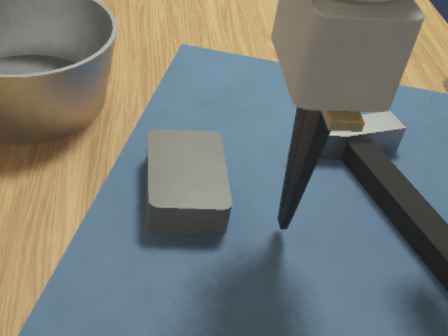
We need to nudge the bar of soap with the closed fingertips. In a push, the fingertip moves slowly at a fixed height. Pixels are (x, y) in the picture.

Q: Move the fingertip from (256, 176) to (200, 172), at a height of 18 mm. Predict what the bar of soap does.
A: It slides along with almost no turn.
